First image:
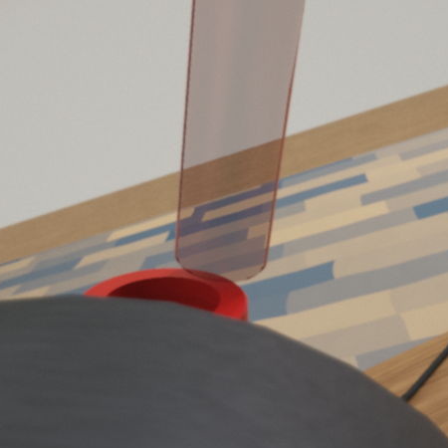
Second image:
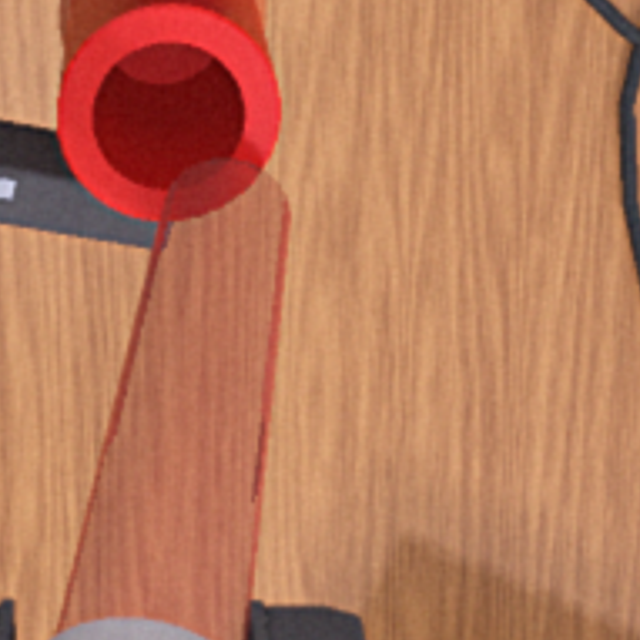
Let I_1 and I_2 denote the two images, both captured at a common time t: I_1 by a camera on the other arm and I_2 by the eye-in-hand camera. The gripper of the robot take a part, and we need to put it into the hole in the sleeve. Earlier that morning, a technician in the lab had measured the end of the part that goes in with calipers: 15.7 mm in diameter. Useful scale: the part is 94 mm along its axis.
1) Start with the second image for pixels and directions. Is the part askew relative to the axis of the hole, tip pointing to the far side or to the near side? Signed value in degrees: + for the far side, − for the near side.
-4.0
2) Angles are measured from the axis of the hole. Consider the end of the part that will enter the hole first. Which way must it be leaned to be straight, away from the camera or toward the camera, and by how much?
Away from the camera, 4.0°
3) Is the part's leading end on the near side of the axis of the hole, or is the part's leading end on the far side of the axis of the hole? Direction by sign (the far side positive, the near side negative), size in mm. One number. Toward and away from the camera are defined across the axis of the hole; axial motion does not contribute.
12
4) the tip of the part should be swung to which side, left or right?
left
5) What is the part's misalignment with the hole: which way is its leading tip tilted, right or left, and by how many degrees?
Right, 8.0 degrees
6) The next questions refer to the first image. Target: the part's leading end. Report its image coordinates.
[220, 261]
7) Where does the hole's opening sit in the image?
[161, 300]
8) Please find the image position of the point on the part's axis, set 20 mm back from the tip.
[232, 147]
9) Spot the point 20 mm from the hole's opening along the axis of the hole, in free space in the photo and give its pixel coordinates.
[154, 174]
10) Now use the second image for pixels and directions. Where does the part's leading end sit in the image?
[226, 214]
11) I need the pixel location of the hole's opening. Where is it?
[168, 118]
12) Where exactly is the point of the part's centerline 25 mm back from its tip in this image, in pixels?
[208, 319]
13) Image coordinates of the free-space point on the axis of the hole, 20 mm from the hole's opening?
[172, 179]
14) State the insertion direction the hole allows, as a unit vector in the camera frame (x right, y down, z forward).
[0.03, -0.51, 0.86]
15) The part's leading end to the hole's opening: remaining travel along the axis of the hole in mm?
2 mm
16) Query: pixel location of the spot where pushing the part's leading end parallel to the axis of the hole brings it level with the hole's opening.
[225, 206]
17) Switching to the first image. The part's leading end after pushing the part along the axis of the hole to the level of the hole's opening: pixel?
[220, 274]
